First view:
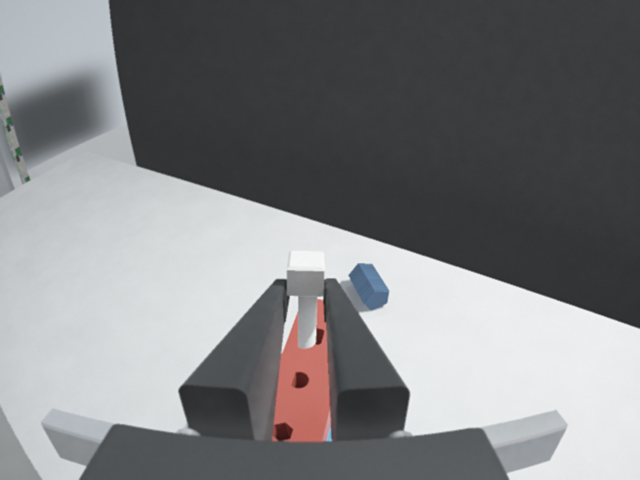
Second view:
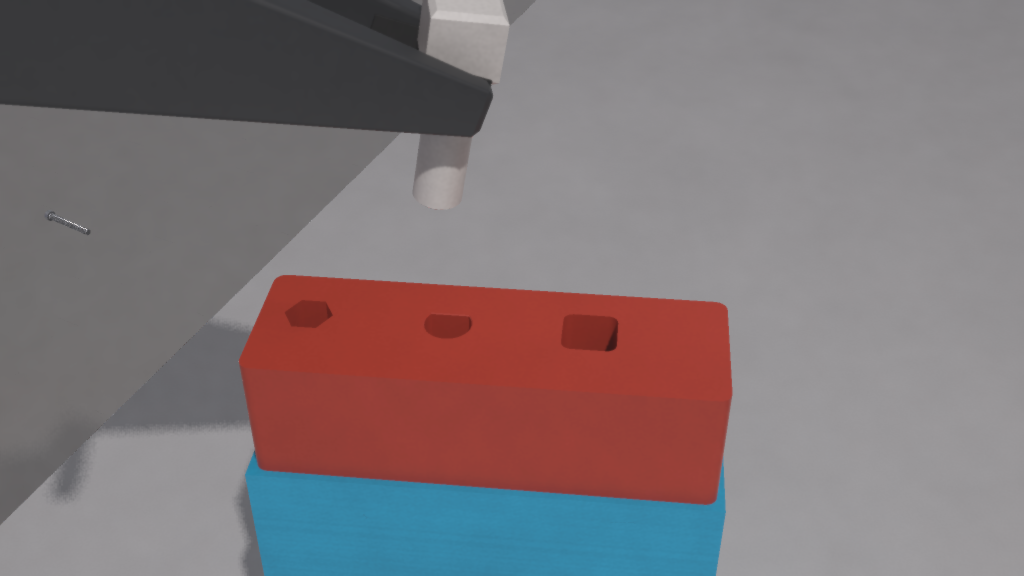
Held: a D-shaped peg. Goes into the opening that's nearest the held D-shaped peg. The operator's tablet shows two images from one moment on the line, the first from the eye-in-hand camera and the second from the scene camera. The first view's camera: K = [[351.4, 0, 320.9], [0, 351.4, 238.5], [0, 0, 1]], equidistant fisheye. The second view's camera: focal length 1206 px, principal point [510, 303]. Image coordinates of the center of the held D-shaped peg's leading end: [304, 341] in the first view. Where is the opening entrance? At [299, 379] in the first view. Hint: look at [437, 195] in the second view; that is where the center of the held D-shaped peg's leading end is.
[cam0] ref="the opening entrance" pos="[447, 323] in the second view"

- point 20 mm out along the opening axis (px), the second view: [444, 242]
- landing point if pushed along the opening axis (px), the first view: [307, 382]
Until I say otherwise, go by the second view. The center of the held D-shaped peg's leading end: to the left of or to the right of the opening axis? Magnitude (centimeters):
left, 0.1 cm
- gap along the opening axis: 3.3 cm
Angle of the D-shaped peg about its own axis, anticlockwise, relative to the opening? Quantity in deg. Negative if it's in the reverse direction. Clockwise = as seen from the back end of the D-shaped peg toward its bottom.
14
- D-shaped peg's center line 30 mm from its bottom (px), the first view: [305, 281]
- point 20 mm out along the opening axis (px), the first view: [296, 356]
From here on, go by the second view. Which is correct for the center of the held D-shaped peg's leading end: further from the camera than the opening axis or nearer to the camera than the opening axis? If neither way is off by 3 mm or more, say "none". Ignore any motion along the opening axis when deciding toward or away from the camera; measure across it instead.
nearer
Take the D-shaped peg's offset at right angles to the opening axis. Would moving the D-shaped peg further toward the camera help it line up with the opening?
No
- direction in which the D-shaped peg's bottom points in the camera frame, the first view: [-0.04, 0.89, 0.45]
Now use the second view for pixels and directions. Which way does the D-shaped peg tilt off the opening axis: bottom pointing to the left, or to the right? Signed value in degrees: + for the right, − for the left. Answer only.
-9
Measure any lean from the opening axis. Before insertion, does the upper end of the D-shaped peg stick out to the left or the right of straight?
right
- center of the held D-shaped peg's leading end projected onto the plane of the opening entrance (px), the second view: [443, 335]
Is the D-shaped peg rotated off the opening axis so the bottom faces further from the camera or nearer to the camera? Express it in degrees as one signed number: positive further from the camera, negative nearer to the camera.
2
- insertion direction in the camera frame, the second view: [0.00, 0.79, 0.61]
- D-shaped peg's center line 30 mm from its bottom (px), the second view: [459, 50]
